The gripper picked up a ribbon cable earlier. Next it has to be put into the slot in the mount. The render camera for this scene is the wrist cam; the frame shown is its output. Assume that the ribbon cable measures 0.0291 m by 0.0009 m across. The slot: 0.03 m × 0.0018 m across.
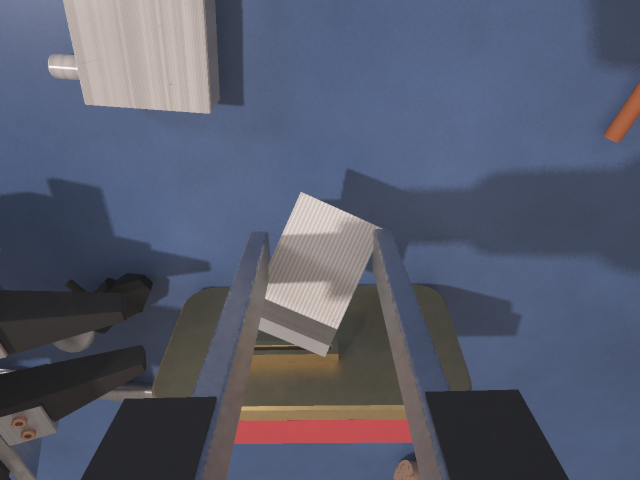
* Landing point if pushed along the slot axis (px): [287, 369]
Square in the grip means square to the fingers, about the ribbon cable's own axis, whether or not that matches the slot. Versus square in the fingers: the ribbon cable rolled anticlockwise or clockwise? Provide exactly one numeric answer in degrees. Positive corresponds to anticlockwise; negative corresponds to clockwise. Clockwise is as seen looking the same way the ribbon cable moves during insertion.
5
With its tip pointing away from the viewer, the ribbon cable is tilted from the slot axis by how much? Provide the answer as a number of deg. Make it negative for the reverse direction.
-28
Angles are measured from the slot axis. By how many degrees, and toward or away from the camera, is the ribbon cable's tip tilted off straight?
28 degrees, toward the camera.
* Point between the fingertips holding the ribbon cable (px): [321, 249]
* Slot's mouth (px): [290, 347]
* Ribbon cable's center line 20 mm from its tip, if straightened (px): [279, 292]
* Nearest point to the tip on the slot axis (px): [287, 318]
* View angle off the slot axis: 44 deg
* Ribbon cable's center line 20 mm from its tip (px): [309, 284]
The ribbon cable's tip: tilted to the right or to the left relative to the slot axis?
Left
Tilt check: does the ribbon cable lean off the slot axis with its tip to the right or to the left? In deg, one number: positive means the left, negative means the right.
29
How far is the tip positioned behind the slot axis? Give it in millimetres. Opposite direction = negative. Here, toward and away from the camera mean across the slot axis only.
-9.9
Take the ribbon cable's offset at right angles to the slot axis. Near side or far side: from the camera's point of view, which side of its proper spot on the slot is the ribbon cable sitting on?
Near side
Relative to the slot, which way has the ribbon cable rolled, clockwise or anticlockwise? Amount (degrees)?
1 deg clockwise
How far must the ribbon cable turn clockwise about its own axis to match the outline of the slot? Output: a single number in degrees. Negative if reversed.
-1
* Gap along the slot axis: 14.1 mm
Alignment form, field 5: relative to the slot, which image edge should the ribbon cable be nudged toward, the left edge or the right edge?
Right edge
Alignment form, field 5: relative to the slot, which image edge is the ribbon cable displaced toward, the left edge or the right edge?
Left edge
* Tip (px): [284, 339]
